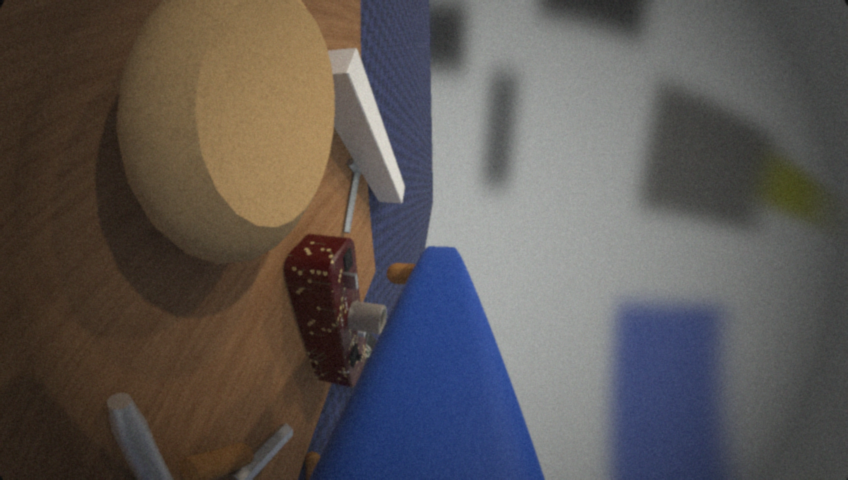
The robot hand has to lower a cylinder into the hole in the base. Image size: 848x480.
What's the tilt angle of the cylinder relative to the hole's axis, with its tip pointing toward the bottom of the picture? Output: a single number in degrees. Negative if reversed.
4
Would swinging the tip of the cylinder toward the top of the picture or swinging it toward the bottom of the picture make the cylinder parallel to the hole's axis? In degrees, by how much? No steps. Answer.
Up, 4°
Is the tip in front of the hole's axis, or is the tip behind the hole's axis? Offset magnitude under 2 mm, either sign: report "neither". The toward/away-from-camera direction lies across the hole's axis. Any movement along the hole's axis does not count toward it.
In front
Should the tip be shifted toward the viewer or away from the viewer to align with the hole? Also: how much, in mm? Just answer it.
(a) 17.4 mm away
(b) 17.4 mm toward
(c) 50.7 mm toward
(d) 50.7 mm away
a
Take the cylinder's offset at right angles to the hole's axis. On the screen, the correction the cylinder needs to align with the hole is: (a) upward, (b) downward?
(b) downward
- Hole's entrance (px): (383,320)
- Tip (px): (386,273)
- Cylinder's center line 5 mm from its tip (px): (398,273)
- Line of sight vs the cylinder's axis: 80°
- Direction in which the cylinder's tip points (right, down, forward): [-1.00, -0.04, 0.06]
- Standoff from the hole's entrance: 2.7 mm
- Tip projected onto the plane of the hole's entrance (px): (380,272)
